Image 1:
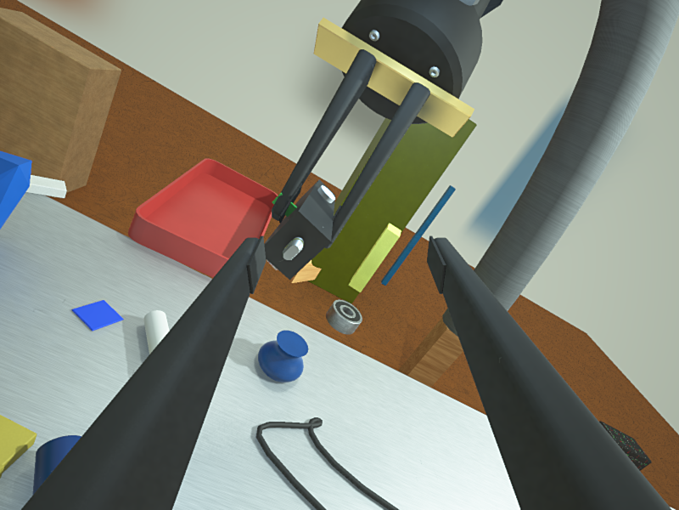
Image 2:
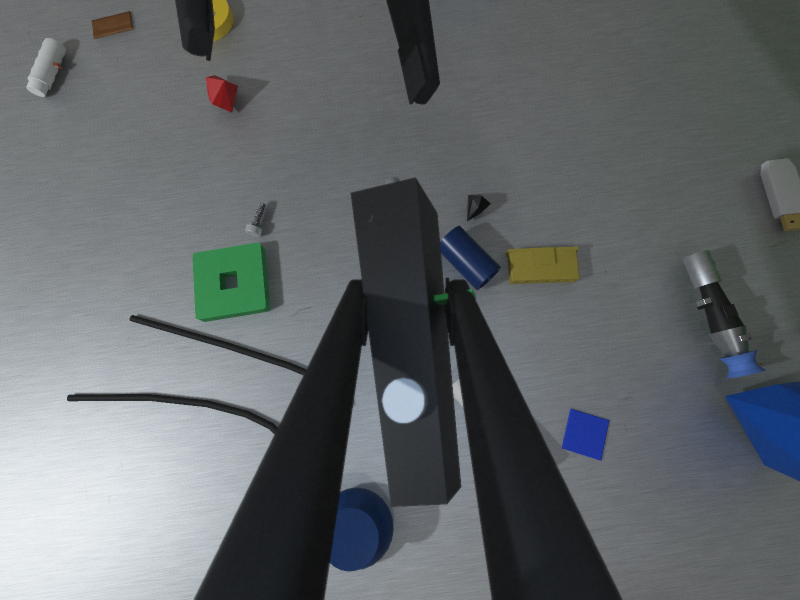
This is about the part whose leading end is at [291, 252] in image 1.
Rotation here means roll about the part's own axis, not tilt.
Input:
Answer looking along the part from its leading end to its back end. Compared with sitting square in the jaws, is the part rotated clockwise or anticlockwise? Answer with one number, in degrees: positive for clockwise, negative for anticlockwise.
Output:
16
